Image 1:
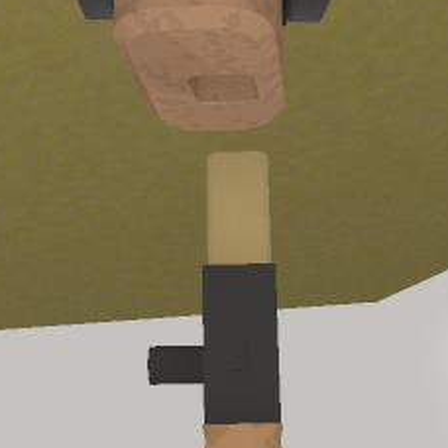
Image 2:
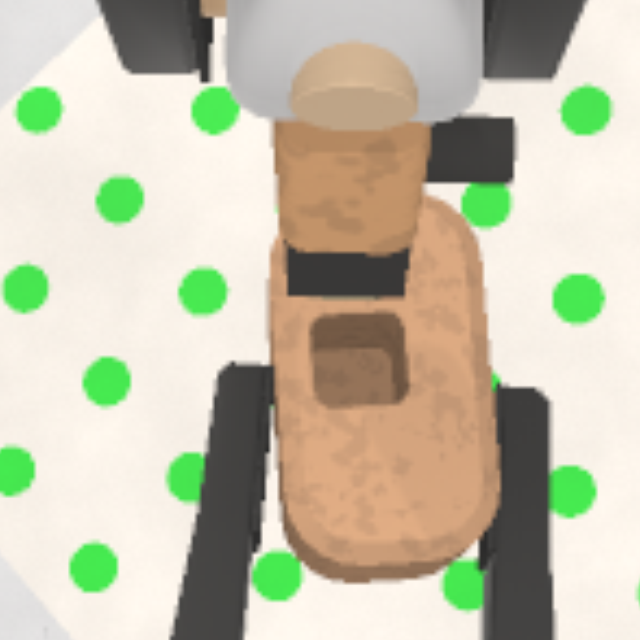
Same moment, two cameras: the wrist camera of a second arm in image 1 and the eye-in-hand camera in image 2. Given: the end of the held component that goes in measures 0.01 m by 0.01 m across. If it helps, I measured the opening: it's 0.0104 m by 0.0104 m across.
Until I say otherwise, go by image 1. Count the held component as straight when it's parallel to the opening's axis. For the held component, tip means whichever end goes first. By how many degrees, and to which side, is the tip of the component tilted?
2° to the left
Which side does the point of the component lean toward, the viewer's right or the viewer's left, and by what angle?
The viewer's left, 2°
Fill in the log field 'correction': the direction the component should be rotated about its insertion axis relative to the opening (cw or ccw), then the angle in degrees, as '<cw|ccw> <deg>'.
ccw 5
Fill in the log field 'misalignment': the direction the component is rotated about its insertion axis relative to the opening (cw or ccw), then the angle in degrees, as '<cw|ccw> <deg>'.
cw 5
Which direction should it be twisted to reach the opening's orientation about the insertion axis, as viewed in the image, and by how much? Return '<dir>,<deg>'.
counterclockwise,5
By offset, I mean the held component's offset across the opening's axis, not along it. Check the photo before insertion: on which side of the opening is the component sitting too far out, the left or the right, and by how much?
The right, 2.5 mm
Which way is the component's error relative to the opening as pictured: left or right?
Right
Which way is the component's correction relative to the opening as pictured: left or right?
Left
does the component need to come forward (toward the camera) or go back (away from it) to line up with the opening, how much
forward, 9.4 mm
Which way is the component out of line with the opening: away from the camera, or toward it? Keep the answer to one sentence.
It is out of line away from the camera.
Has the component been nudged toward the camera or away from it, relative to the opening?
Away from it
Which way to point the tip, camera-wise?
Away from the camera.
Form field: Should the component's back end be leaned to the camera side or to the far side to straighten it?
The back end should be leaned 2° to the camera side.
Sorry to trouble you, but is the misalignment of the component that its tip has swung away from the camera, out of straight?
No
